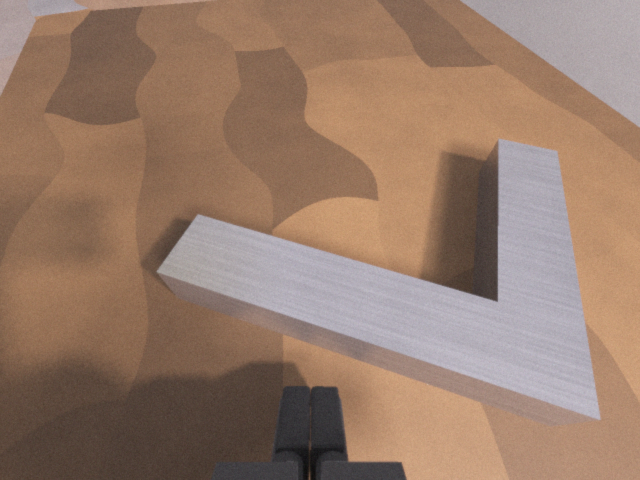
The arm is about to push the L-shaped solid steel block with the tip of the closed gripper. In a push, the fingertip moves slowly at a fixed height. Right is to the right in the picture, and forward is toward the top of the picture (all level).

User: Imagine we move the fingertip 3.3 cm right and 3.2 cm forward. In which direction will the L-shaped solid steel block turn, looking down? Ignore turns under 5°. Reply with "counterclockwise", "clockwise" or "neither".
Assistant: neither

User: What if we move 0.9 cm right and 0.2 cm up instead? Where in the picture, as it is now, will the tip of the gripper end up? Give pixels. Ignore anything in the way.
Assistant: (339, 409)
